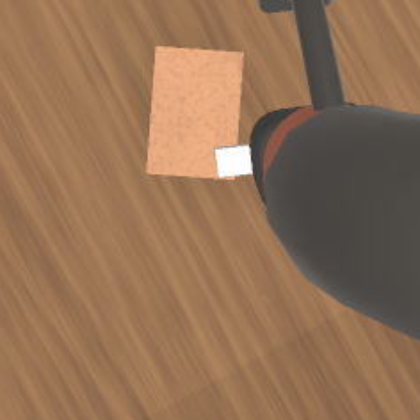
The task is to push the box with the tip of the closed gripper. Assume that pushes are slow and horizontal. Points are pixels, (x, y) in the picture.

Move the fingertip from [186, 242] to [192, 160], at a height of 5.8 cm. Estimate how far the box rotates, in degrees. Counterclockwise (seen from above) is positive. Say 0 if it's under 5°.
0
